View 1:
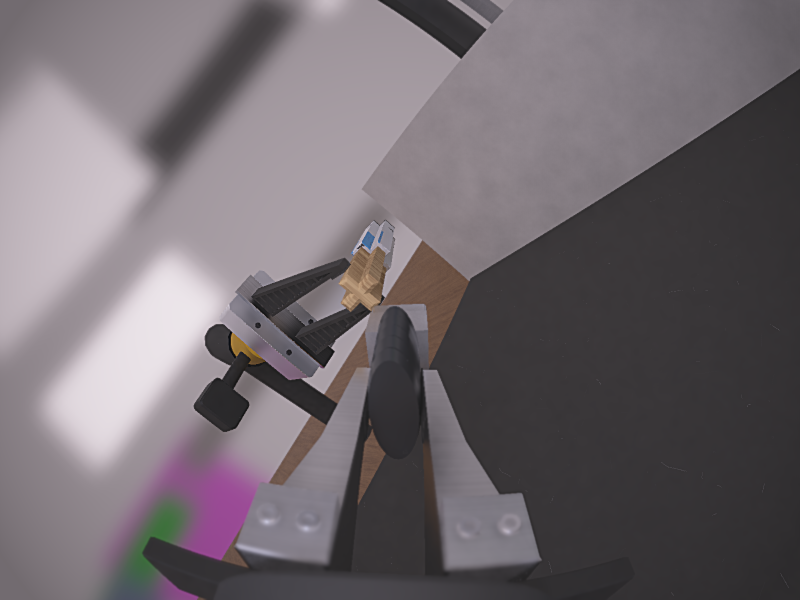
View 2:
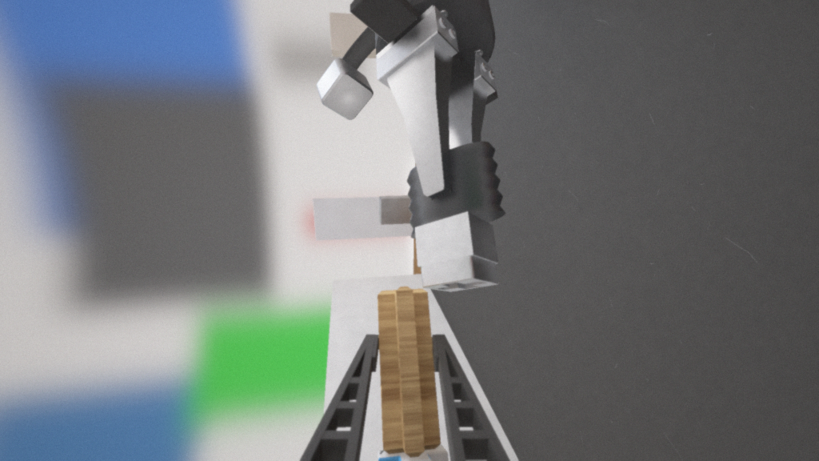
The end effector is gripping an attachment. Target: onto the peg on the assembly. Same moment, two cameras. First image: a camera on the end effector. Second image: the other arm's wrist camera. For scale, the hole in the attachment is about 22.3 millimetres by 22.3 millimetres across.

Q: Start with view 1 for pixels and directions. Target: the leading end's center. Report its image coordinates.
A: [400, 328]

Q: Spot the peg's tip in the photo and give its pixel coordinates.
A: [358, 294]

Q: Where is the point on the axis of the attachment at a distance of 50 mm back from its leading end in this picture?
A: [396, 391]

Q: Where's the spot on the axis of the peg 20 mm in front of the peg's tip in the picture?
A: [353, 311]

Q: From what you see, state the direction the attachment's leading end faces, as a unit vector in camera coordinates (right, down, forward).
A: [0.05, -0.39, 0.92]

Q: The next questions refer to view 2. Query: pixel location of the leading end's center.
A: [461, 285]

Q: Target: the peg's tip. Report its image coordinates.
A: [401, 290]

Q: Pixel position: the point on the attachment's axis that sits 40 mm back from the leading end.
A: [451, 203]

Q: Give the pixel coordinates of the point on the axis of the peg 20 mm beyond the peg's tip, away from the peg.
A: [399, 246]

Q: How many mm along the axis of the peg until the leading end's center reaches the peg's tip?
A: 0.7 mm

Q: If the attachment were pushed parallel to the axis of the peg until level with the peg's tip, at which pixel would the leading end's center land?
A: [461, 287]

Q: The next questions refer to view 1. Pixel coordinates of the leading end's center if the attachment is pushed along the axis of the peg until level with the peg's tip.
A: [400, 327]

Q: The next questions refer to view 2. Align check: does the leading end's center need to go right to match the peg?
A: No

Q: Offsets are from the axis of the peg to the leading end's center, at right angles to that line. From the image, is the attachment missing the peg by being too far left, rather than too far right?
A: No

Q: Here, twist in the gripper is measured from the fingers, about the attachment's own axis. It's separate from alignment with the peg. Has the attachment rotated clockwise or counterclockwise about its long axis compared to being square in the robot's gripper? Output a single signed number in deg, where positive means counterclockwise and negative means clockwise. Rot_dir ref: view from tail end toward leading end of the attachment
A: 5

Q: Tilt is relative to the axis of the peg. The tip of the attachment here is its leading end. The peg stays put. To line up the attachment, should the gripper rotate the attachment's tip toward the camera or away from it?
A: Rotate the tip 2° toward the camera.

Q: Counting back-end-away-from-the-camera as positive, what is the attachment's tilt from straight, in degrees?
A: -2 degrees

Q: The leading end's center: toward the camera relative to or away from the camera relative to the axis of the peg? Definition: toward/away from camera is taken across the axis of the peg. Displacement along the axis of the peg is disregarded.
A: Away

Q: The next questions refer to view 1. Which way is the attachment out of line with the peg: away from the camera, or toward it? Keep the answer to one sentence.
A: It is out of line away from the camera.

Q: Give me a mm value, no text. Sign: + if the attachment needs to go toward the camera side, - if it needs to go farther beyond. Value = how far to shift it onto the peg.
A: 13.9
